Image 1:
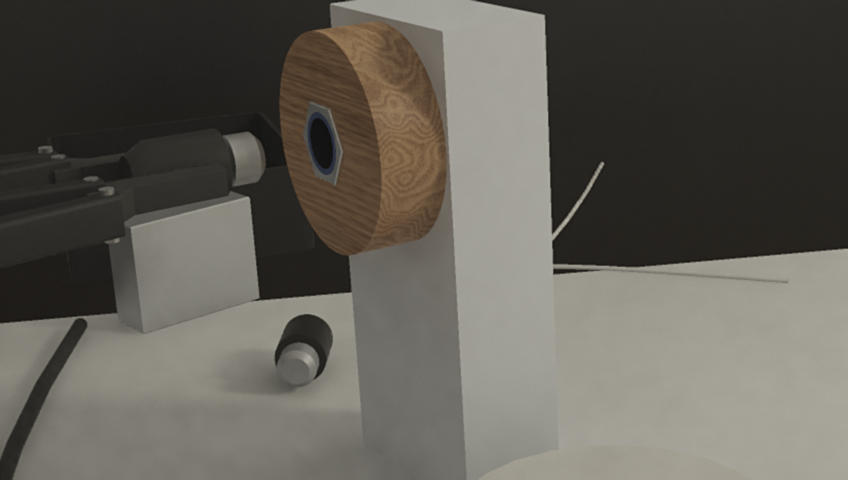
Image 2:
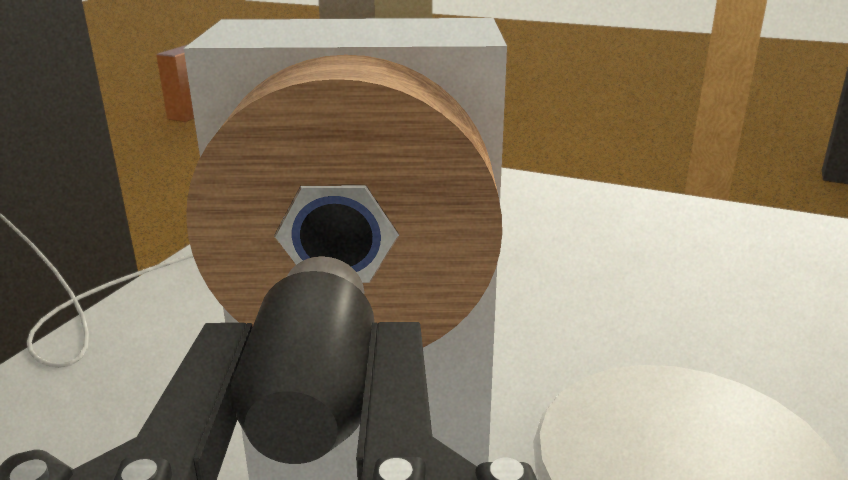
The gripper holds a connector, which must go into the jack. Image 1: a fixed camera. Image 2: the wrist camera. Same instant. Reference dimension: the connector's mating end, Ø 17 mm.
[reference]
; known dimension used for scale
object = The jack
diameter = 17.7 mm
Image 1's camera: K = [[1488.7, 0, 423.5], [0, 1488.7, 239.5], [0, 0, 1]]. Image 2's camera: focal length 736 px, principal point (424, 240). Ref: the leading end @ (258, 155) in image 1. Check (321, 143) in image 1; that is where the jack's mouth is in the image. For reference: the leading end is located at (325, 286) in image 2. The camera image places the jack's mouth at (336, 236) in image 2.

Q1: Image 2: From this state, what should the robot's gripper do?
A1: It's lined up and straight, so slide it straight in.
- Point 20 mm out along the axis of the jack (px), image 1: (267, 153)
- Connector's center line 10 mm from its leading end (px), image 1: (230, 160)
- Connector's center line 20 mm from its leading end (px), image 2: (312, 338)
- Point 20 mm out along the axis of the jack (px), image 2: (326, 277)
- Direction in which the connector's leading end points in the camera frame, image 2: [0.00, -0.44, 0.90]
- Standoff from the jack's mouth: 23.4 mm
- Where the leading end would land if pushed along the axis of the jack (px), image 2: (336, 237)
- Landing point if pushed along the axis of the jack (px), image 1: (321, 143)
